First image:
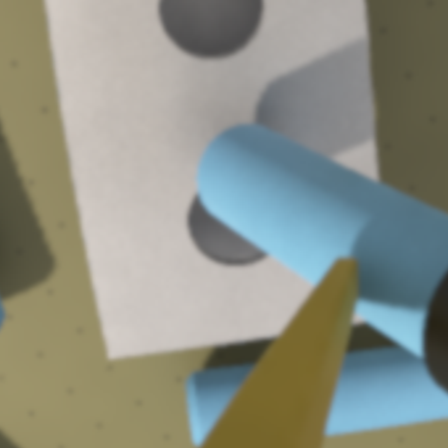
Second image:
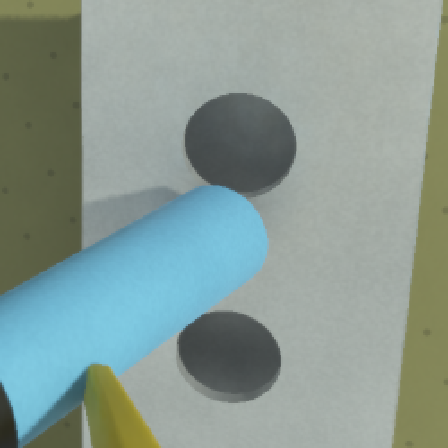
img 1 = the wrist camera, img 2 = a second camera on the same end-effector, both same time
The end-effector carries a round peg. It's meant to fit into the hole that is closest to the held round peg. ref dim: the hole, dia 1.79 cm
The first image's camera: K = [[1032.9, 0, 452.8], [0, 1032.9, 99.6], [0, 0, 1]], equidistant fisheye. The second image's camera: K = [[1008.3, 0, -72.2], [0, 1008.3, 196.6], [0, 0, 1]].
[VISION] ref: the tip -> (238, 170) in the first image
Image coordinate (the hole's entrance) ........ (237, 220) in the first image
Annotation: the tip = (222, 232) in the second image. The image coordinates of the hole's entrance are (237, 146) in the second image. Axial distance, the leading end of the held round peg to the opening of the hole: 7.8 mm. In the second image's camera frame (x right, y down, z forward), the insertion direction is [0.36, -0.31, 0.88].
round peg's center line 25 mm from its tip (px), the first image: (313, 214)
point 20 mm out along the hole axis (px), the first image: (247, 268)
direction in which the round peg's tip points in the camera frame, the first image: [-0.60, -0.20, 0.78]
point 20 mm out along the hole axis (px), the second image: (225, 184)
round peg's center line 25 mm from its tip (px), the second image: (139, 285)
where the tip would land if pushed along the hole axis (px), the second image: (227, 216)
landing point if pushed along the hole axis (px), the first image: (235, 155)
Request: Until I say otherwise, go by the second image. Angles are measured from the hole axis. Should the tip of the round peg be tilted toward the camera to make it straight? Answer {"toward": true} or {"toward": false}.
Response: {"toward": false}
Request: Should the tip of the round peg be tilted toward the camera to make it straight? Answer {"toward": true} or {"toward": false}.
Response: {"toward": false}
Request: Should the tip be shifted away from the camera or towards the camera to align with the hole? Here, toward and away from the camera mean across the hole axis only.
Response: towards
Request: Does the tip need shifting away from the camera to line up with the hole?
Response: no
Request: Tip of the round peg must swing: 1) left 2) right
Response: 1
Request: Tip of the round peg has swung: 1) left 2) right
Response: 2
